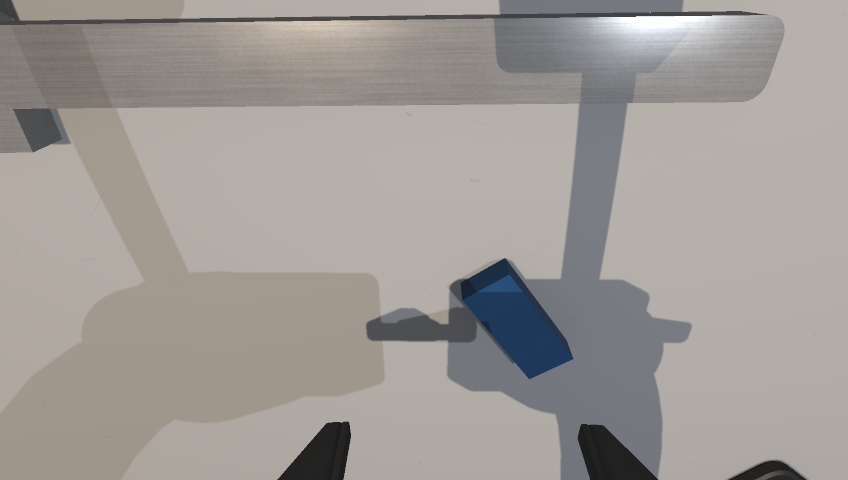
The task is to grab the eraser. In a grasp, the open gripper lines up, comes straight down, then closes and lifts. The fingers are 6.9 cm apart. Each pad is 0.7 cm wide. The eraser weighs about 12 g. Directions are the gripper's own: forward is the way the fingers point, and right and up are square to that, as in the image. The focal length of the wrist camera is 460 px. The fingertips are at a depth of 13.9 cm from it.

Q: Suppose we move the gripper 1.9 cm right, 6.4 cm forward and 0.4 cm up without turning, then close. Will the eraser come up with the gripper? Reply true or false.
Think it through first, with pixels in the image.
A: Open fingertips: (418, 291) and (584, 291)
Their height above the table: 0.5 cm
Way in: clear.
The fingers overlap it by 0.7 cm from their tips.
Width at the pads: 2.8 cm
Once gripped, the pads press on it about 10° from head-on.
Weight: about 12 g
Center of mass: (517, 321), 1.9 cm horizontally from the middle of where it's gripped
The pads can hold that.
Answer: true

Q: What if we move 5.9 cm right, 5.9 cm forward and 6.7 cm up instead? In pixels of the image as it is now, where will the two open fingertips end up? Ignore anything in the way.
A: (535, 150) and (741, 150)

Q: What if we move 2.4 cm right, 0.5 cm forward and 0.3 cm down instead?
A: (429, 422) and (649, 424)

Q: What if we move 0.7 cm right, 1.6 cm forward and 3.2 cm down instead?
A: (382, 448) and (571, 450)

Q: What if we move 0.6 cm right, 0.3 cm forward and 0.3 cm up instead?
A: (370, 414) and (597, 416)

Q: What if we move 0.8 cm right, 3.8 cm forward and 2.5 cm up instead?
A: (382, 286) and (581, 287)

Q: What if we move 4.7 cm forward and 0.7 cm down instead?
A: (370, 337) and (543, 338)
